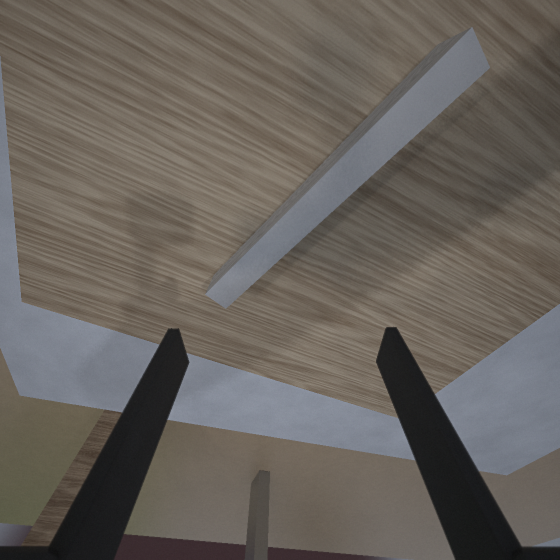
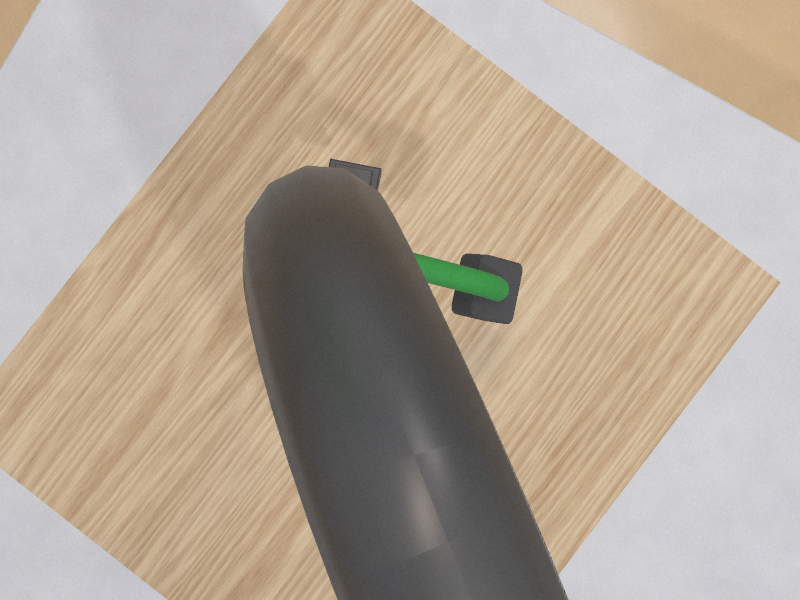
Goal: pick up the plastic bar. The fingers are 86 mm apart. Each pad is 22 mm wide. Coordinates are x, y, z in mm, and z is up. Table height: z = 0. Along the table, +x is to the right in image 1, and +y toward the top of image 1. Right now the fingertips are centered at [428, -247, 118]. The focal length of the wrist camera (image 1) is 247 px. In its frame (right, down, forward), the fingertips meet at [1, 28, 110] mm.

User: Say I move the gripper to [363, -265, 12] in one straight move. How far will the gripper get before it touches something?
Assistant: About 104 mm

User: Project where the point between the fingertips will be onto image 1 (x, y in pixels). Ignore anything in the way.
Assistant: [204, 263]

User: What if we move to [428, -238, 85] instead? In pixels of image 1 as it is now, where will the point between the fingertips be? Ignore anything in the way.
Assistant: [281, 285]

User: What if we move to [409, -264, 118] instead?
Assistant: [243, 369]

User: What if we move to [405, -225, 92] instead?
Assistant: [234, 272]
